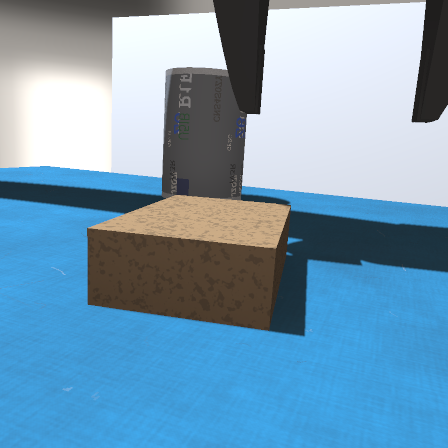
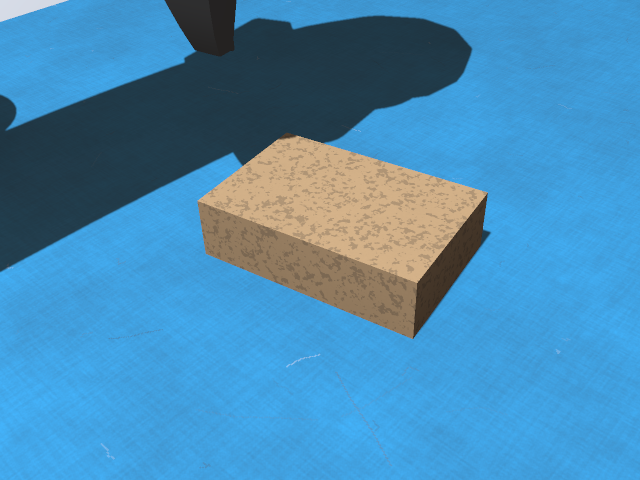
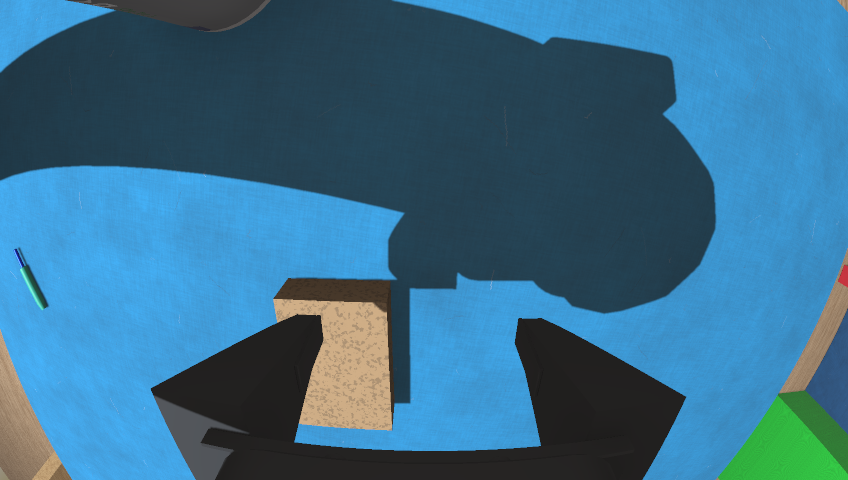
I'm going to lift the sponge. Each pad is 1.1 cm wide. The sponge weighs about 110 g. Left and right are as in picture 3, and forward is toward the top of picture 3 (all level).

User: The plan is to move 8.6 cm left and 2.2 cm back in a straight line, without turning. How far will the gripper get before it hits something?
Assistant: All the way
